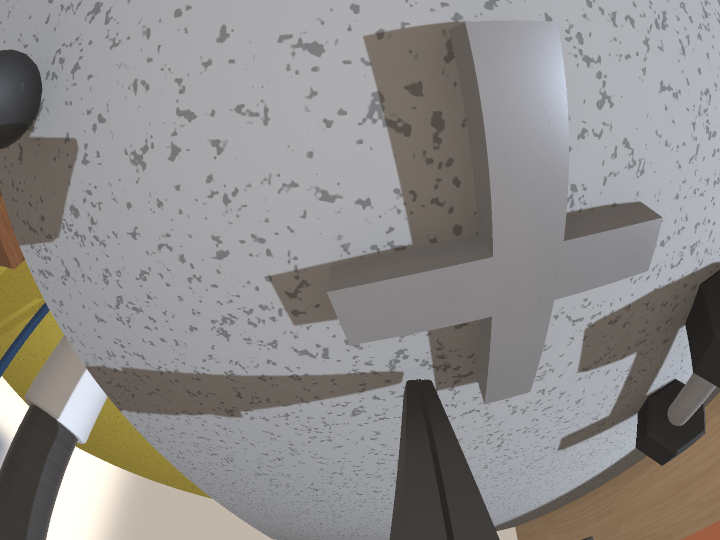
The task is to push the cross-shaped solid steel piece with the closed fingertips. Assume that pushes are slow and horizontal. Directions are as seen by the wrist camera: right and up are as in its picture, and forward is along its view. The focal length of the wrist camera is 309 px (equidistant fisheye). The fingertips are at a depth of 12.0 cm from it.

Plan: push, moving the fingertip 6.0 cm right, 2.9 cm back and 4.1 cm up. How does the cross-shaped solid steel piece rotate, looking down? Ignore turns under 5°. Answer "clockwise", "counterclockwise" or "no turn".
counterclockwise
